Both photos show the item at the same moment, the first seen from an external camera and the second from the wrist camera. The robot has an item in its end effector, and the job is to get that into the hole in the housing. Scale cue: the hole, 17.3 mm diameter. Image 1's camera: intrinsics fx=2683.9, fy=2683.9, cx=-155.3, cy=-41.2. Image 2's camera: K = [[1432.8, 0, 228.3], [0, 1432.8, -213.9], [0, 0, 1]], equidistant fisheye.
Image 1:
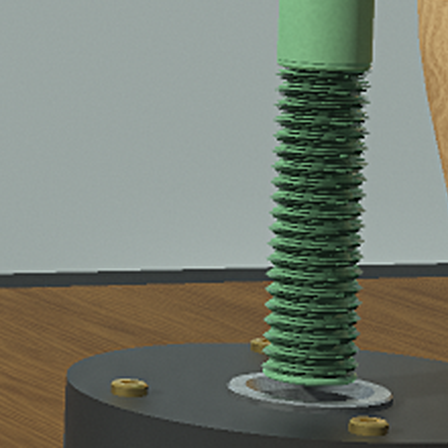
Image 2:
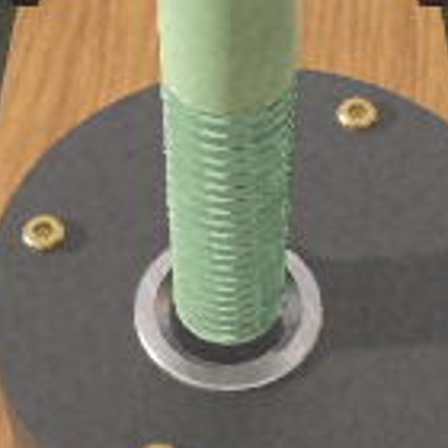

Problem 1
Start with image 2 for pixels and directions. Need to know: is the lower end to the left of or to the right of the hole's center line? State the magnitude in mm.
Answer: 0 mm
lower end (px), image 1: (309, 377)
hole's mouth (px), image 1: (309, 387)
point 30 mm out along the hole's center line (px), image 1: (318, 207)
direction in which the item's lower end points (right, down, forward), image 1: [-0.04, 1.00, 0.04]
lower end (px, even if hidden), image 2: (228, 299)
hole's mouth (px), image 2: (228, 306)
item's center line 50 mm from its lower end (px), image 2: (228, 74)
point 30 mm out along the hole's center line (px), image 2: (228, 185)
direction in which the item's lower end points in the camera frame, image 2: [0.00, 0.79, 0.62]
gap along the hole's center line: 2 mm
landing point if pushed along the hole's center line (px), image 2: (228, 305)
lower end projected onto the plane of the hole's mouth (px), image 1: (309, 387)
